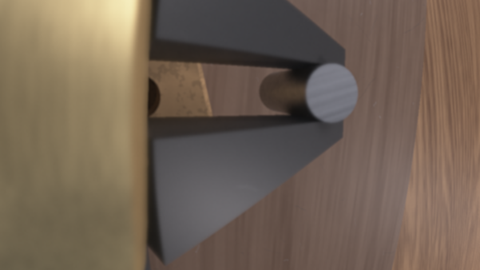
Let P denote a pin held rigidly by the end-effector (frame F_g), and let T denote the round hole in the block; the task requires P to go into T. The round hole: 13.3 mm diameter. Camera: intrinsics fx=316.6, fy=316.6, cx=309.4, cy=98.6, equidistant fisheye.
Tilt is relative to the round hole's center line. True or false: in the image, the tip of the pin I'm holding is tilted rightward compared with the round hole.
True
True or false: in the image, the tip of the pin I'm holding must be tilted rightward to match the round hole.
False
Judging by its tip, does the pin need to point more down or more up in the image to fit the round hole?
up
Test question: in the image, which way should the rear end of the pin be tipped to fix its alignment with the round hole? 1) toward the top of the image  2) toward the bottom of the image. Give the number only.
2
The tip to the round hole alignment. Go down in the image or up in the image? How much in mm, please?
0 mm
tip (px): (278, 91)
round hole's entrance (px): (139, 97)
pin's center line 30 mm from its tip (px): (318, 92)
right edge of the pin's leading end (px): (296, 91)
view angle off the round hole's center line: 4°
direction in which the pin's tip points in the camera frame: [-0.41, -0.03, 0.91]
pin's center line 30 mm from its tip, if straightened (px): (331, 98)
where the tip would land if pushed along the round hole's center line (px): (271, 90)
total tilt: 8°
